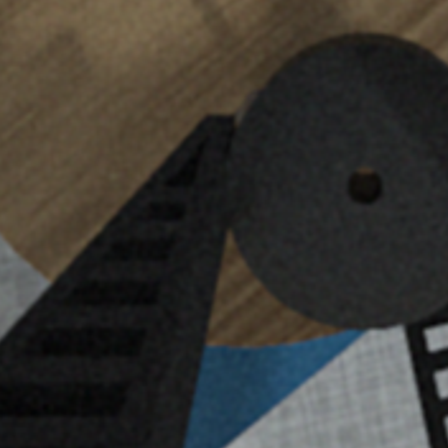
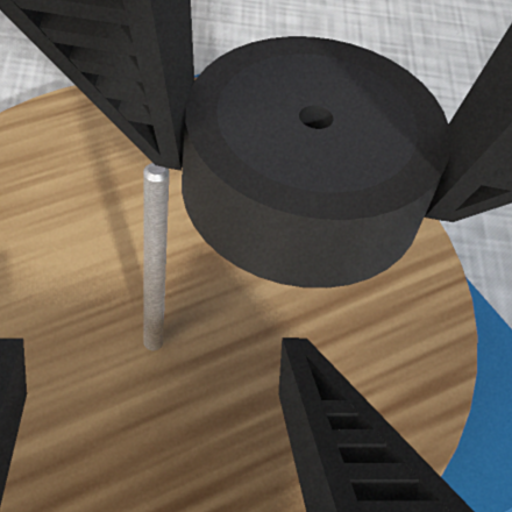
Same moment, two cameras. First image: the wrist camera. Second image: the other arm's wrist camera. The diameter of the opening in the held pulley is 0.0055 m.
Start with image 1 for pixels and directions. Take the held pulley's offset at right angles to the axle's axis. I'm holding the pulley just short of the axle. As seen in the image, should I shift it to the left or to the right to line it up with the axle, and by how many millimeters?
To the left, 25.9 mm
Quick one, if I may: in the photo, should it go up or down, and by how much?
Down, 1.0 mm
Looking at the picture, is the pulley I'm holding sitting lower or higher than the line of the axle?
higher
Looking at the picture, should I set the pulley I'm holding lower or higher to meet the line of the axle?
lower
